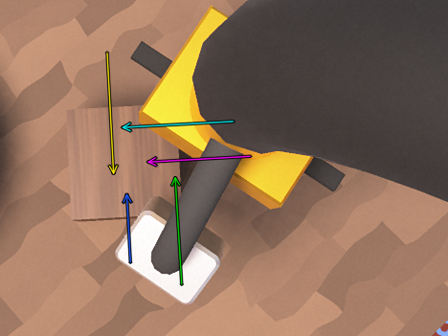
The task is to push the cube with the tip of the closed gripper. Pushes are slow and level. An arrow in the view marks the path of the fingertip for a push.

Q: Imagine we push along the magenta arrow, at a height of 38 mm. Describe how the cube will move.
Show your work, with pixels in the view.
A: The push goes from (250, 156) to (148, 162).
In the view, it goes mostly left.
The center of mass is at (124, 165).
The push's line passes through the center of mass.
Pushing left, through the center of mass, slides it with almost no turn.
Answer: It slides along with almost no turn.
